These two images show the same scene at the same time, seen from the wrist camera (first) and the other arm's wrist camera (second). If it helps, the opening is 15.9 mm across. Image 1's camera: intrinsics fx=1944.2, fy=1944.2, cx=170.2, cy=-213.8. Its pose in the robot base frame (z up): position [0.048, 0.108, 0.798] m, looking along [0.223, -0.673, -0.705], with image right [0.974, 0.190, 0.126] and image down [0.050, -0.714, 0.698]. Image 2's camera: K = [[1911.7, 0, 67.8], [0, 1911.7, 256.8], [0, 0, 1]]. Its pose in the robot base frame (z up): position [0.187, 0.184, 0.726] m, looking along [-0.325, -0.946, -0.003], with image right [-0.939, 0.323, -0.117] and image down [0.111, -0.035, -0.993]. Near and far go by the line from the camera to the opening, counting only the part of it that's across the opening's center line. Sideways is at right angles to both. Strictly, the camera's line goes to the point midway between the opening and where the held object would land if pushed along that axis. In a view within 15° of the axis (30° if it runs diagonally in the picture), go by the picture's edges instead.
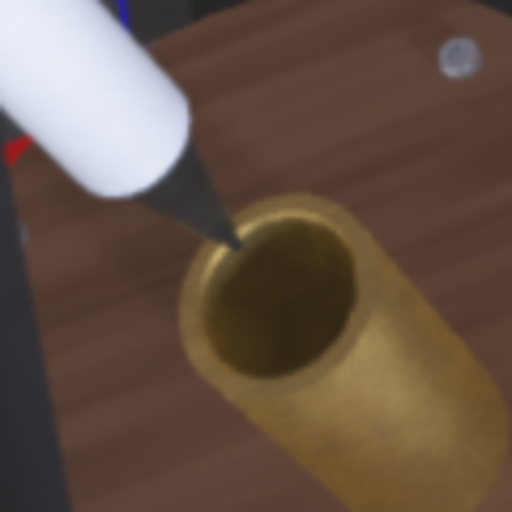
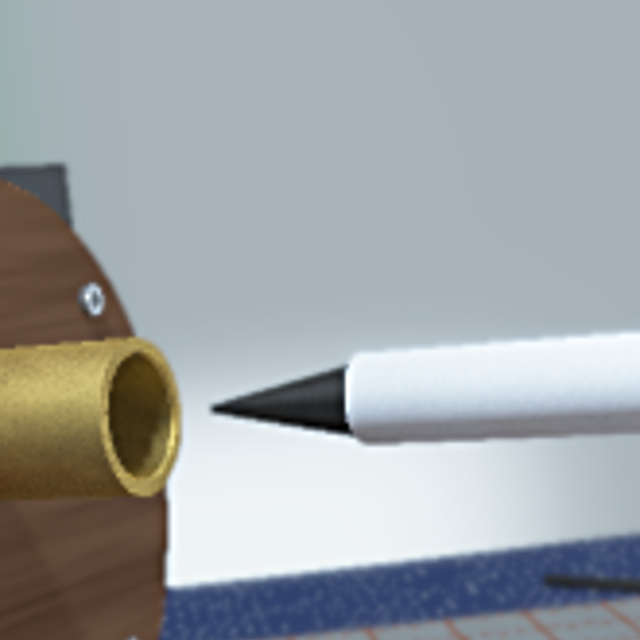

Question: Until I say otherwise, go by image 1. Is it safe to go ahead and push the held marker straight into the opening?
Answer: Yes. It's lined up and straight, so slide it straight in.
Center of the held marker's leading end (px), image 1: (237, 246)
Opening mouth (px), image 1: (276, 293)
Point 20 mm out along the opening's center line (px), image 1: (181, 196)
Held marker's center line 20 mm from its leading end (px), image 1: (134, 140)
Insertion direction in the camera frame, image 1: [0.45, 0.59, 0.67]
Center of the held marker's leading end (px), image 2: (210, 409)
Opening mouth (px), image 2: (142, 416)
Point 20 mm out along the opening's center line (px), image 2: (281, 408)
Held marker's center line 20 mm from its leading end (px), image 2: (357, 400)
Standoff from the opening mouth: 10 mm
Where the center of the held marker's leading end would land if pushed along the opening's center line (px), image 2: (139, 413)
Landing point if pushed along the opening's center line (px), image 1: (284, 295)
